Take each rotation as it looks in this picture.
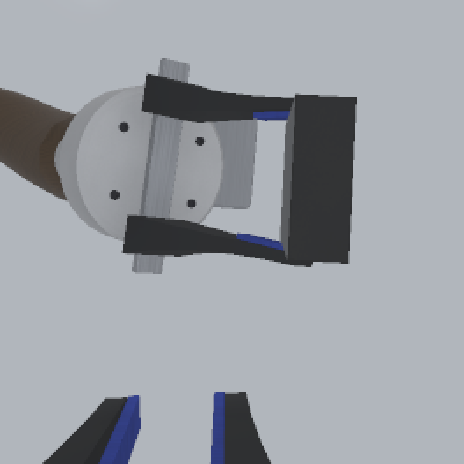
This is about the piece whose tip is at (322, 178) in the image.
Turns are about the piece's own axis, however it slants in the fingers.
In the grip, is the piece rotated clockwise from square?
no

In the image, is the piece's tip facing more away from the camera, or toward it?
toward
